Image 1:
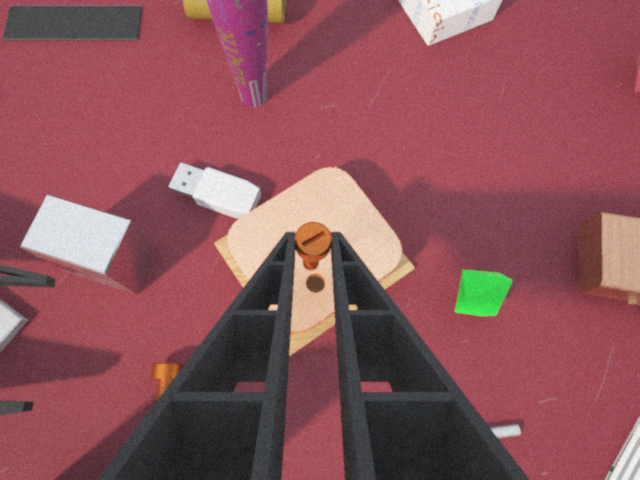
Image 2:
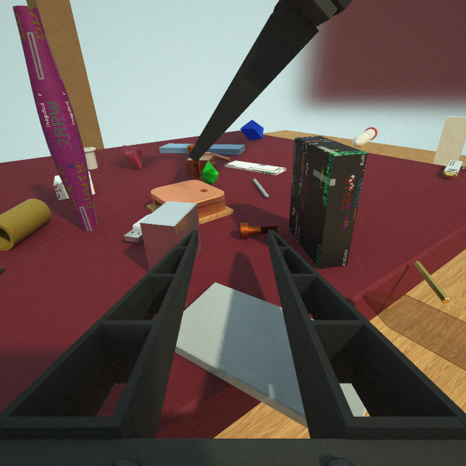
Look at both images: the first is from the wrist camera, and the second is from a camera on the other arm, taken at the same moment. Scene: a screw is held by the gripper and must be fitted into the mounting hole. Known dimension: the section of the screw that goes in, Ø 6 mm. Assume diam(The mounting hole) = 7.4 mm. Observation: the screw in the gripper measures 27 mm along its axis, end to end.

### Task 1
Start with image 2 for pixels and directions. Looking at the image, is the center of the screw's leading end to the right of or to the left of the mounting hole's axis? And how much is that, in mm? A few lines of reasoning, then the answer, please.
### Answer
Leading end at (197, 178), mounting hole at (204, 190)
Gap along the axis ≈ 11.8 mm
Pushed straight in, it lands at (198, 191)
Its miss has a component of 5.4 px to the left
Scale that way ≈ 1.16 px/mm
Offset = 5.4 / 1.16 = 4.7 mm
Final answer: 4.7 mm left
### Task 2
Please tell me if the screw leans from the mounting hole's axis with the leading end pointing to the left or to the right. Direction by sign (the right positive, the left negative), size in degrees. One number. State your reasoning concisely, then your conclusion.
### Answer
Leading end at (197, 178)
20 mm back along its center line: (195, 154)
If it were straight, that would be at (195, 154)
The difference has a component of 0.1 px to the left
At about 1.24 px/mm, that's 0.1 / 1.24 = 0.1 mm
Its top leans asin(0.1 / 20) = 0° that way
Final answer: 0
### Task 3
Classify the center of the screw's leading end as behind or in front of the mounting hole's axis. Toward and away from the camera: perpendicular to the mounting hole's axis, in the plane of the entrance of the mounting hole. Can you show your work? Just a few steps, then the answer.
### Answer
Image 2: leading end at (197, 178), mounting hole at (204, 190)
Image 1: leading end at (310, 262), mounting hole at (315, 283)
Let g be the gap along the axis, d the offset away from image 2's camera, and s the offset to the right in image 2
s ≈ -4.7 mm
In image 2 it looks 10.7 mm out along the axis: 0.95 g + 0.32 d = 10.7
In image 1 it looks -2.3 mm across the axis (right is positive): 0.99 d + 0.17 s = -2.3
Solving: g = 11.8 mm, d = -1.5 mm
Final answer: In front
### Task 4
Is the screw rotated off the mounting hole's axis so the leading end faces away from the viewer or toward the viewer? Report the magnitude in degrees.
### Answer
1° toward
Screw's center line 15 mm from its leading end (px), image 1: (312, 250)
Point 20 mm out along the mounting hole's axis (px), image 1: (316, 269)
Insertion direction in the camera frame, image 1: [-0.01, 0.31, 0.95]
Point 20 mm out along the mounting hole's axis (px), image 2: (202, 167)
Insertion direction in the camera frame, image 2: [0.03, 0.88, 0.46]
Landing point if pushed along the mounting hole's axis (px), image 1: (310, 271)
